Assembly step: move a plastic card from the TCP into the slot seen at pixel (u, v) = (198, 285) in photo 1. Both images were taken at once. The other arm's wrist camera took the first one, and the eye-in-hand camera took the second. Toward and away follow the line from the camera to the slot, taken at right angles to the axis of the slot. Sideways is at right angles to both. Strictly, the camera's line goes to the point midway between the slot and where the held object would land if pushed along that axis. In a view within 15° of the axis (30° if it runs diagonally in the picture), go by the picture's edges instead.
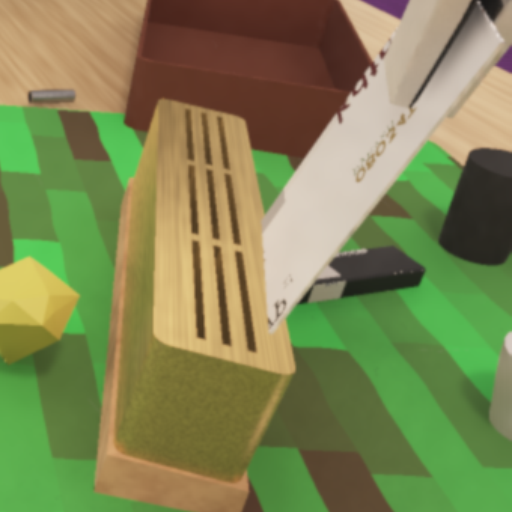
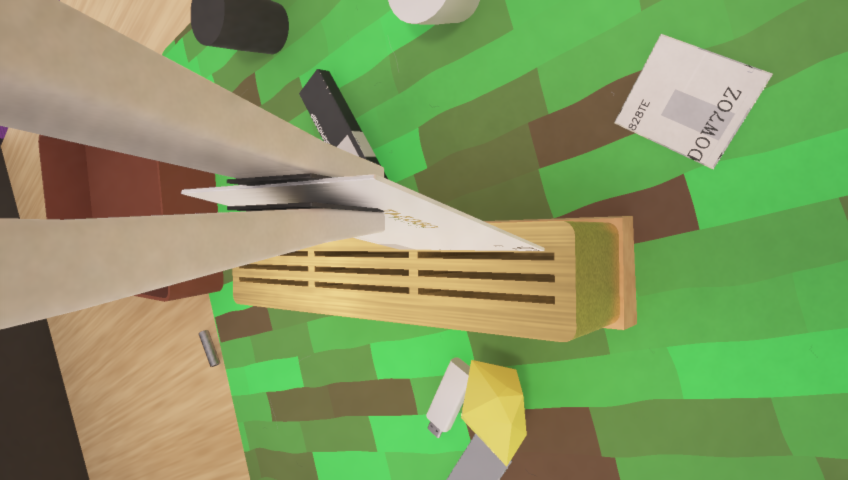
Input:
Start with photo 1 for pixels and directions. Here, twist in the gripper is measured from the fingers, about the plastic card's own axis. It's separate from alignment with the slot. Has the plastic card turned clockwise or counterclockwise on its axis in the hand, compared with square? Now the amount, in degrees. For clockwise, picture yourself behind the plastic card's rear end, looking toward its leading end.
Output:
1° clockwise

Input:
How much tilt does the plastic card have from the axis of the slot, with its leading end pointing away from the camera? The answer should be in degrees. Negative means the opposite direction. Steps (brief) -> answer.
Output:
If it were straight, the plastic card would be seen about 64° from end-on
It's seen about 61° from end-on
Its rear end leans 64 - 61 = 3° closer to the camera, so its leading end points farther from the camera
So: 3

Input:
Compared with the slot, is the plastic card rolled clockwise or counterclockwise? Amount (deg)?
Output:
0°

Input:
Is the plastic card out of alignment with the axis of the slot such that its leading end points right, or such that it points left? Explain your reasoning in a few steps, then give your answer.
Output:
Leading end at (265, 273)
50 mm back along its center line: (374, 128)
If it were straight, that would be at (337, 107)
The difference has a component of 41.1 px right
At about 4.23 px/mm, that's 41.1 / 4.23 = 9.7 mm
Its rear end leans asin(9.7 / 50) = 11° that way, so its leading end points left
So: Left
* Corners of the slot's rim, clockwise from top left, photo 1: (191, 239), (199, 241), (206, 340), (196, 337)
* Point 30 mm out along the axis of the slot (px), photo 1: (233, 194)
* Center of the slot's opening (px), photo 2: (480, 295)
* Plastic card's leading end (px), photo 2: (466, 248)
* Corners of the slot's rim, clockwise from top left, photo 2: (418, 287), (555, 296), (555, 304), (418, 294)
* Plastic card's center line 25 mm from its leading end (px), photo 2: (426, 236)
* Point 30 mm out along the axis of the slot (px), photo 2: (426, 304)
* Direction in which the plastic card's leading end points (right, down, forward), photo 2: [0.52, 0.16, 0.84]
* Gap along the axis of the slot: 9.5 mm
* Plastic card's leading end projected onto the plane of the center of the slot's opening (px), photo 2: (481, 248)
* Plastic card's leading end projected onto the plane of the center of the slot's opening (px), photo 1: (254, 300)

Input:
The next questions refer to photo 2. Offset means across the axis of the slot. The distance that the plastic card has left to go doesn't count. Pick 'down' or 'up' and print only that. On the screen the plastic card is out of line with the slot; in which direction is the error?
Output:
up

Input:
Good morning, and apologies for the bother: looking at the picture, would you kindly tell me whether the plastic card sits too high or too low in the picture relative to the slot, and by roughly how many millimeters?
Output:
Too high, by 16.1 mm
